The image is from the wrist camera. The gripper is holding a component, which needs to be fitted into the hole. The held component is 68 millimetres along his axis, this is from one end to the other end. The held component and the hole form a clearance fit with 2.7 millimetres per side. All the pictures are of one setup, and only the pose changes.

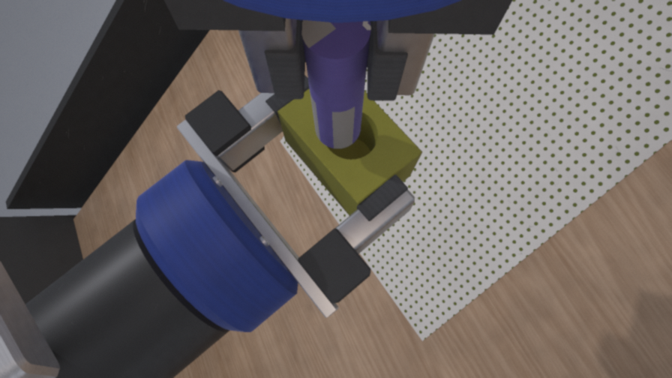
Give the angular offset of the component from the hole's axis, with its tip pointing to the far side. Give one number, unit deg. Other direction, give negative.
2

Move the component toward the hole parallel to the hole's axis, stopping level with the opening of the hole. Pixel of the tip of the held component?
(337, 138)

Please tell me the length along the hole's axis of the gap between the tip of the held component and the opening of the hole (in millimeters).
11.2 mm

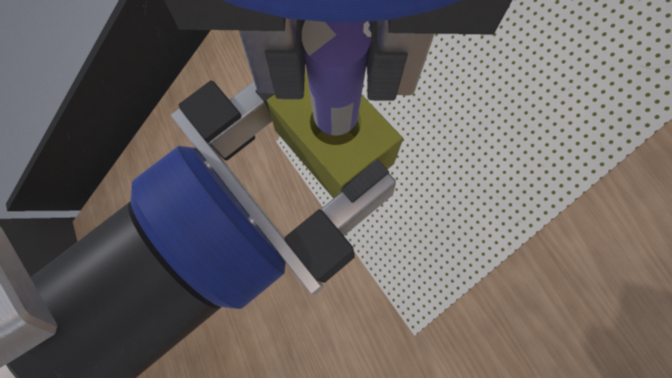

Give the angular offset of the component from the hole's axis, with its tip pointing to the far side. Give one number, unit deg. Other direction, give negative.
10

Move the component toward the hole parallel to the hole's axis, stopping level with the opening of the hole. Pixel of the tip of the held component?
(335, 133)

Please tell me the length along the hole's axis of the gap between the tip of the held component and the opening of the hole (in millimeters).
19.9 mm
